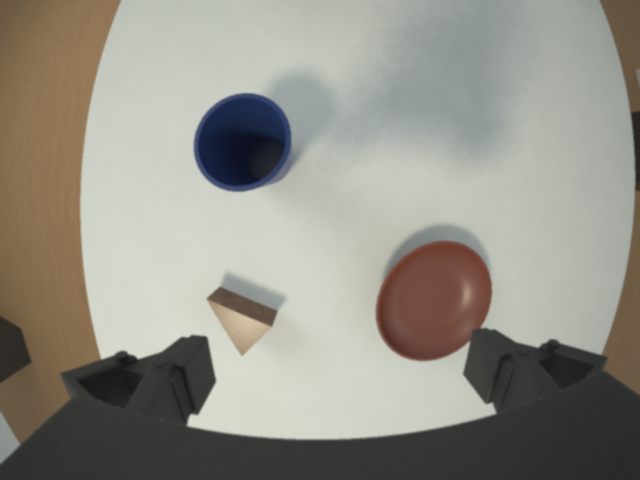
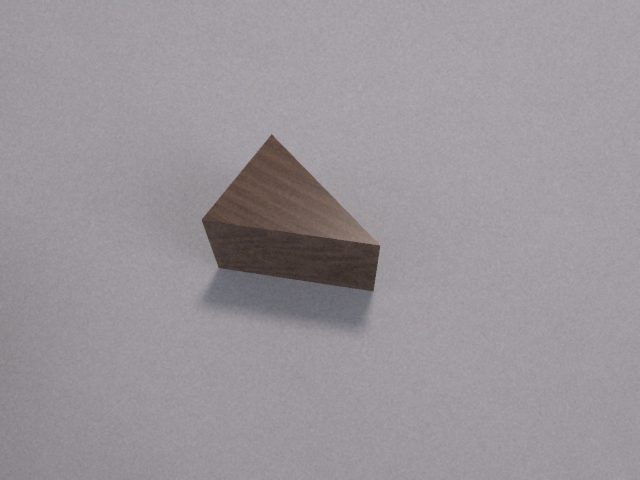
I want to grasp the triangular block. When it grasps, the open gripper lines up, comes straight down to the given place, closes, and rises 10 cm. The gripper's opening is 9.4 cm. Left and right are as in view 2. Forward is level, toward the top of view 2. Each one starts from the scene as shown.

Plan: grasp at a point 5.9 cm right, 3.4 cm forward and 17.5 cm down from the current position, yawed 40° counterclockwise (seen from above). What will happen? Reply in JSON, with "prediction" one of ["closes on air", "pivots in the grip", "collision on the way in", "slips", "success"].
{"prediction": "collision on the way in"}

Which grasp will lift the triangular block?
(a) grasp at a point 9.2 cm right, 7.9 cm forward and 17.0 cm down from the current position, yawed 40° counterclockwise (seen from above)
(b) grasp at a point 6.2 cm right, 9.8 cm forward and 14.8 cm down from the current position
(a)

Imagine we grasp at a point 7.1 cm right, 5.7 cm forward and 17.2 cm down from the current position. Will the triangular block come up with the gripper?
Yes

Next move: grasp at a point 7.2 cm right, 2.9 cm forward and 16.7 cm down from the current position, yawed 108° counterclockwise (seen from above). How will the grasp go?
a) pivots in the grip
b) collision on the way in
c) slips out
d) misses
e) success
b

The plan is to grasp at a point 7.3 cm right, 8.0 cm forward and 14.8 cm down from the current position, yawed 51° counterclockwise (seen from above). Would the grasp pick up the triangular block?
No.

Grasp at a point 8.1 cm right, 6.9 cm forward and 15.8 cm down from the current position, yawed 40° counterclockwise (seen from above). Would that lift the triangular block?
Yes.
